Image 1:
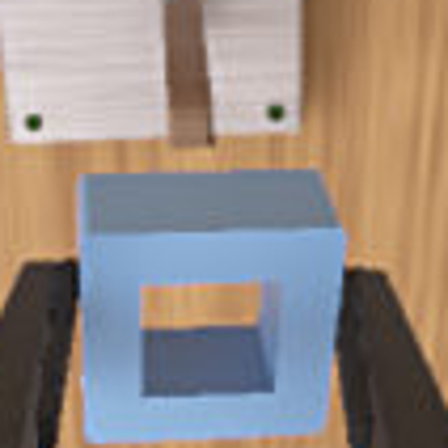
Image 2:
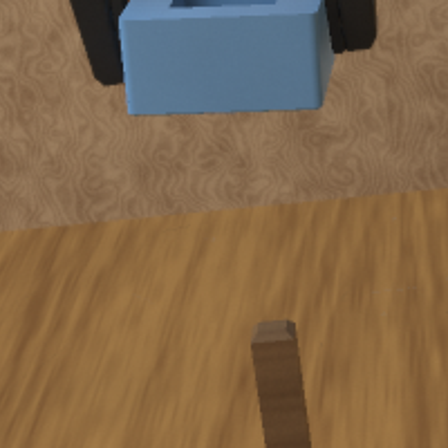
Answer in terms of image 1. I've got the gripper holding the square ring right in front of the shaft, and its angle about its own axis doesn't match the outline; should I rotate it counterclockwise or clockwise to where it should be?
Rotate it 3° counterclockwise.
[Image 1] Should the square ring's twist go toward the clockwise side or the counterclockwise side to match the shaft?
counterclockwise
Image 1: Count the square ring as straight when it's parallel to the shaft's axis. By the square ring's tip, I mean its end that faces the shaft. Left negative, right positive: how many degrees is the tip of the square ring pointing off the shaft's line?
-3°
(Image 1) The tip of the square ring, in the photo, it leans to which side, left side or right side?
left
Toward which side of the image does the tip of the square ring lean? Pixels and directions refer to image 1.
Left
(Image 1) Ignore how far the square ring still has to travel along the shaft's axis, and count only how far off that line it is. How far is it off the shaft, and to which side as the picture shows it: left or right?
1 mm to the left
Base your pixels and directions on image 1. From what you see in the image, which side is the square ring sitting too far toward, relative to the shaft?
The left
